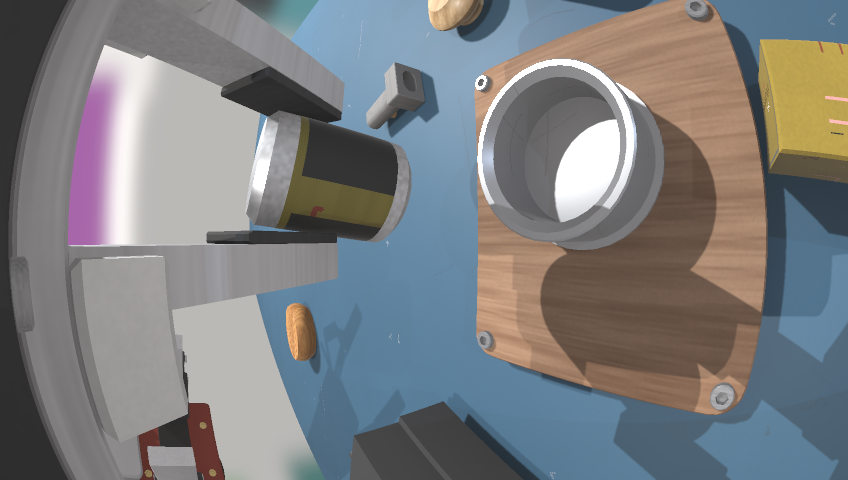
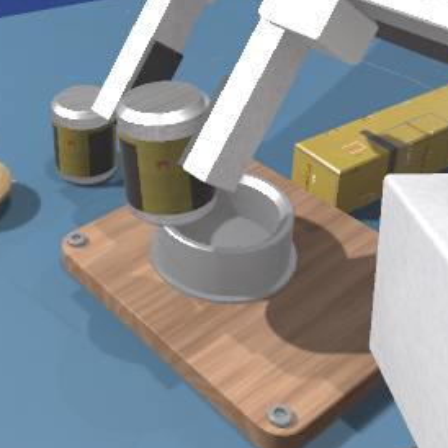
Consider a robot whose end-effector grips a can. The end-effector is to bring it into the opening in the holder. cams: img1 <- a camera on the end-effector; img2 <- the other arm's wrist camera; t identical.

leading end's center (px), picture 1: (388, 194)
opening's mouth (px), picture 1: (544, 145)
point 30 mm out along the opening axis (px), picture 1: (429, 104)
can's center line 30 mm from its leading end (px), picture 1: (259, 166)
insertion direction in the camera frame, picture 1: [0.81, 0.00, 0.59]
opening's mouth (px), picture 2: (224, 207)
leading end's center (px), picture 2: (172, 206)
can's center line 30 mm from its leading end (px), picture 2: (162, 100)
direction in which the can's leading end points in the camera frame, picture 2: [0.11, 0.91, 0.39]
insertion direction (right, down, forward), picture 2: [0.03, 0.88, 0.48]
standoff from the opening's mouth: 20.0 mm
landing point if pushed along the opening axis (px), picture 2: (171, 265)
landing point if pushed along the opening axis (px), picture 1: (453, 200)
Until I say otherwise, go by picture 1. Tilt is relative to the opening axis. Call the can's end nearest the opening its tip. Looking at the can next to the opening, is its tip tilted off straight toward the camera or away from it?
Its tip is tilted off toward the camera.
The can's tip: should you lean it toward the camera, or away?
away
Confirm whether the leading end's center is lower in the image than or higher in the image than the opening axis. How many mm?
lower, 17.4 mm
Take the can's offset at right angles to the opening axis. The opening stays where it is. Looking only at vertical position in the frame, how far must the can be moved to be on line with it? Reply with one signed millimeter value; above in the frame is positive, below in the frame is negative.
+17.4 mm
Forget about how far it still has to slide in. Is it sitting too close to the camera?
No
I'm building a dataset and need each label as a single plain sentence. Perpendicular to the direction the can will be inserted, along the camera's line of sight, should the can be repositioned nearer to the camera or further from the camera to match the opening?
It should be repositioned nearer to the camera.
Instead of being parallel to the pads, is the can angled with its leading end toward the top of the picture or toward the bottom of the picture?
down
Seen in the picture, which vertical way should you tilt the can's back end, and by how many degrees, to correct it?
Down, 7.0°
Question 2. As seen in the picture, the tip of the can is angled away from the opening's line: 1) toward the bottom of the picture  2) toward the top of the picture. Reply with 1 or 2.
1
